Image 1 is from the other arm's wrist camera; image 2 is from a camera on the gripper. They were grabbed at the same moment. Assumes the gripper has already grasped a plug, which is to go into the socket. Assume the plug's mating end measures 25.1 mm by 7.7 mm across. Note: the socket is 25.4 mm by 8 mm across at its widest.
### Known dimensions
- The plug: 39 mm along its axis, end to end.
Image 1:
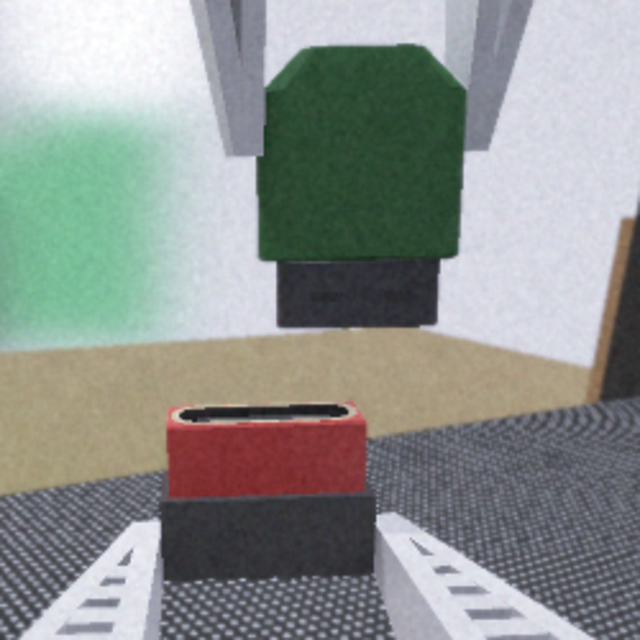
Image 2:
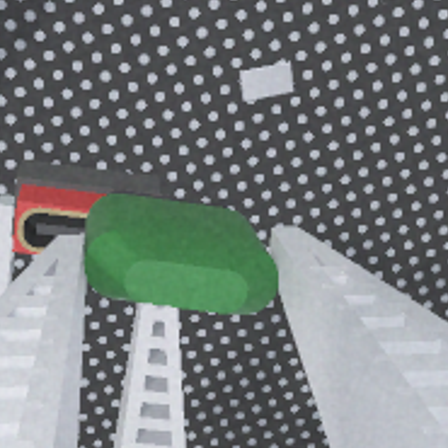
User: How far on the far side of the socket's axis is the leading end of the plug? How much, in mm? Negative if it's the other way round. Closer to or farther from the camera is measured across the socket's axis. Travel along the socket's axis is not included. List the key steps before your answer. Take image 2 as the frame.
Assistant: Image 2: tip at (165, 215), socket at (83, 235)
Image 1: tip at (355, 326), socket at (264, 413)
Let g be the gap along the axis, d the offset away from image 2's camera, and s the offset to the right in image 2
s ≈ 16.8 mm
In image 2 it looks -5.4 mm out along the axis: 0.39 g + 0.91 d - 0.11 s = -5.4
In image 1 it looks 13.4 mm out along the axis: 0.96 g - 0.26 d + 0.06 s = 13.4
Solving: g = 10.6 mm, d = -8.5 mm
Final answer: -8.5

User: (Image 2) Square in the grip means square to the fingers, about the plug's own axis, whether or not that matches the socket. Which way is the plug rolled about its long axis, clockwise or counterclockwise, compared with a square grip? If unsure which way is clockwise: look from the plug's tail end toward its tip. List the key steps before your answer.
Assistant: Across its tip, its midline runs from (101, 206) to (227, 223)
Square in the fingers, that would run from (101, 218) to (229, 212)
So it's rolled about 11° clockwise
Final answer: clockwise

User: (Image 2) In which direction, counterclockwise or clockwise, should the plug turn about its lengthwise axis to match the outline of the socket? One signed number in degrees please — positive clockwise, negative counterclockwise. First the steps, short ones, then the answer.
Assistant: Across its tip, its midline runs from (101, 206) to (227, 223)
Matched to the socket, that would run from (101, 207) to (228, 222)
So it's rolled about 1° clockwise
Final answer: -1

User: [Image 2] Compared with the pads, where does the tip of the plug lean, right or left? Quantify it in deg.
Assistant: 1° left

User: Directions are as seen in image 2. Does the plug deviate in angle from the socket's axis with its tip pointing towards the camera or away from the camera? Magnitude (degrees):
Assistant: 6° away

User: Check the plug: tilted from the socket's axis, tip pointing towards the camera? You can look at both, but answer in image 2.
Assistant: no
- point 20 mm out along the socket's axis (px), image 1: (262, 276)
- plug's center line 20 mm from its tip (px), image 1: (358, 192)
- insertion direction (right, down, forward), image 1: [0.02, 0.93, 0.36]
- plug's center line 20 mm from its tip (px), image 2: (174, 246)
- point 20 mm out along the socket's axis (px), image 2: (79, 276)
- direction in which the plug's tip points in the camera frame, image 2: [-0.04, -0.27, 0.96]
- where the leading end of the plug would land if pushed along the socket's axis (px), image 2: (162, 196)
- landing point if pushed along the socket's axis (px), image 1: (354, 392)

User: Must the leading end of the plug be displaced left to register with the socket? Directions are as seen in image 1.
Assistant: yes

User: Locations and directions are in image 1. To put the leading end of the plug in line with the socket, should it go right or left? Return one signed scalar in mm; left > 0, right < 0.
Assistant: 13.9
